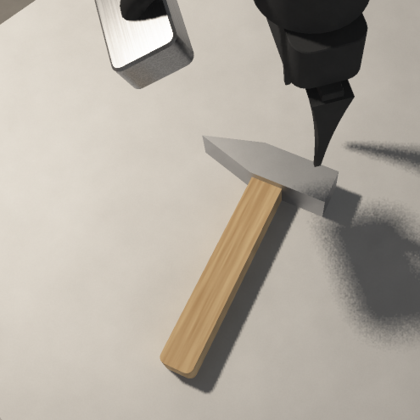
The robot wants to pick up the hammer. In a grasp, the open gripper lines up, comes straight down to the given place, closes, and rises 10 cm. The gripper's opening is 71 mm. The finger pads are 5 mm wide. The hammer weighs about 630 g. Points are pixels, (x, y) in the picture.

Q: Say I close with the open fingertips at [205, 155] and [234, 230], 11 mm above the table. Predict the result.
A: A finger hits the hammer on the way in.
